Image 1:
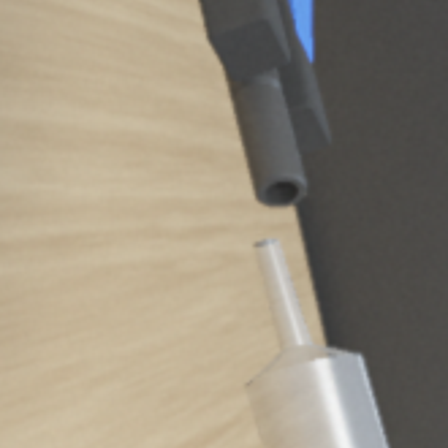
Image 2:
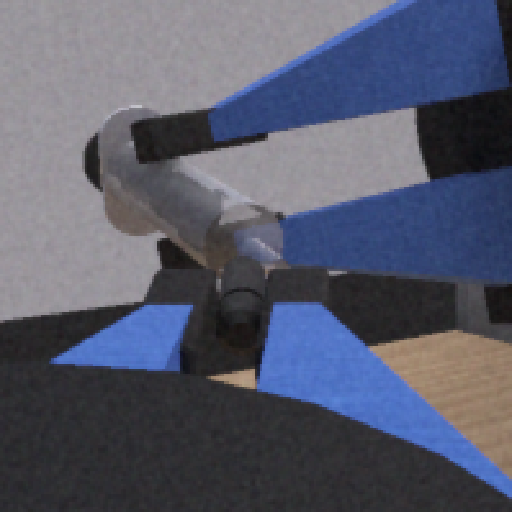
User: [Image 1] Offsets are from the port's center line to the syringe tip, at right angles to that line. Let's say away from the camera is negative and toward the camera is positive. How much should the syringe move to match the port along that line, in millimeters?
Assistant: -5.0 mm

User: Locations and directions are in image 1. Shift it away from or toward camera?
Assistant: Away

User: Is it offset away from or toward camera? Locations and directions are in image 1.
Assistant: Toward

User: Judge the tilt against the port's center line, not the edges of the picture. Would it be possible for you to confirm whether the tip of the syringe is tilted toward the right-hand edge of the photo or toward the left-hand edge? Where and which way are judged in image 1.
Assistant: It is tilted toward the left-hand edge.

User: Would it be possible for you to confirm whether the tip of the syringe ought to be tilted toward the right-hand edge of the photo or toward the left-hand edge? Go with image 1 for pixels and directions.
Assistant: It ought to be tilted toward the right-hand edge.

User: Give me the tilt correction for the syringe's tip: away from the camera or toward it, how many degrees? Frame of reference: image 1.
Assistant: Away from the camera, 22°

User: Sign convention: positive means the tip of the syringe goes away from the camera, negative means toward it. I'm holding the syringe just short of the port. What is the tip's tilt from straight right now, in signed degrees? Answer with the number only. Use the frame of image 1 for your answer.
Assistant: -22

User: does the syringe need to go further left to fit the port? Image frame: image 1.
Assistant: no

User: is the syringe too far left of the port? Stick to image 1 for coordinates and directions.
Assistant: yes
